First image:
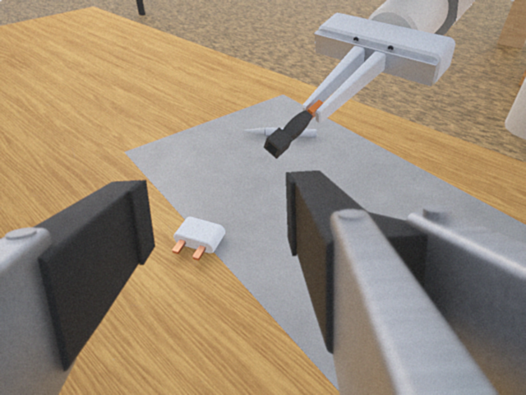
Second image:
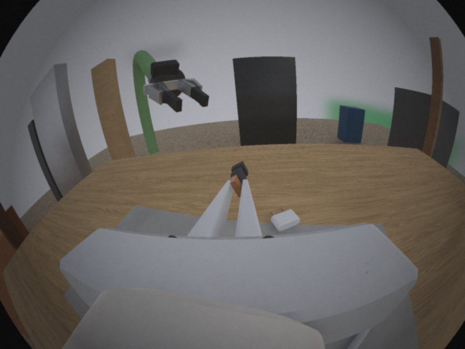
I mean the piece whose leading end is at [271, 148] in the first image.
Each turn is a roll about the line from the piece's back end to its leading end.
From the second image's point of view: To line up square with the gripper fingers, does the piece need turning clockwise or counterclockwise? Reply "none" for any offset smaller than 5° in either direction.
clockwise
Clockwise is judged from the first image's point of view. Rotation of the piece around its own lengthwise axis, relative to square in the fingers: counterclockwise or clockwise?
clockwise
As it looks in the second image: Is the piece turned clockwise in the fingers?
no
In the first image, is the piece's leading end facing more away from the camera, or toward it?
toward
